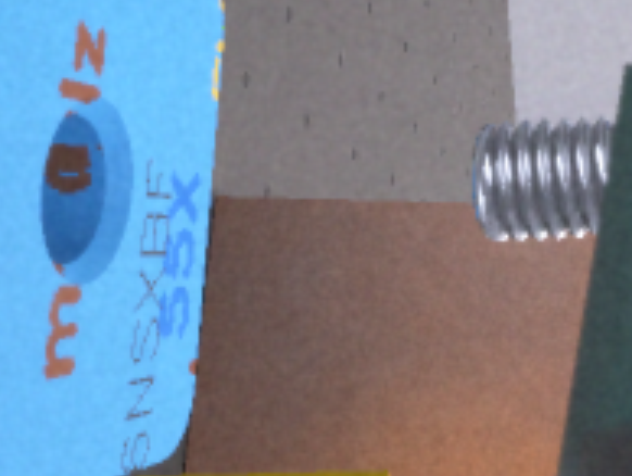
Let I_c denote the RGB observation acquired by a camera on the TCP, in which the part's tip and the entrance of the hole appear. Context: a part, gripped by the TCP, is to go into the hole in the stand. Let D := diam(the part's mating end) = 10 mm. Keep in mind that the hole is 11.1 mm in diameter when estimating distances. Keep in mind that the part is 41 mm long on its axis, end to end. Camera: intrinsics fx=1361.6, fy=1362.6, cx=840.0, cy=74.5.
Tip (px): [488, 182]
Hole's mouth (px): [90, 189]
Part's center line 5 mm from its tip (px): [549, 178]
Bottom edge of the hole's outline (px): [84, 265]
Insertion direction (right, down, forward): [-1.00, -0.03, -0.06]
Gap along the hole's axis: 2.7 cm
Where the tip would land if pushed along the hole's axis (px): [143, 172]
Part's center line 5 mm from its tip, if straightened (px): [550, 184]
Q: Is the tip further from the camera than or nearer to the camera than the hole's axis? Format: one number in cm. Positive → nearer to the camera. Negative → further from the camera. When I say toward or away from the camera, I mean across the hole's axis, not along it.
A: -0.9
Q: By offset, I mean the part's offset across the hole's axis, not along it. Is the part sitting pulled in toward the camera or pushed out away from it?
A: Pushed out away from the camera, 9 mm.
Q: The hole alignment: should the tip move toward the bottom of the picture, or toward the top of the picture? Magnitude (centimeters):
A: Down, 0.1 cm
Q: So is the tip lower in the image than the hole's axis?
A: No
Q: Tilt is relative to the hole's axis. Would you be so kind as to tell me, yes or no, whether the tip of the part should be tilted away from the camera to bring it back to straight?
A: No
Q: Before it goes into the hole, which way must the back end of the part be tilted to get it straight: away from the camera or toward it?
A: The back end must be tilted 6° away from the camera.
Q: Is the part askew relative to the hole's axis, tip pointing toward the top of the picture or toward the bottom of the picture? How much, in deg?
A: Down, 5°
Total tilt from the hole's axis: 7°
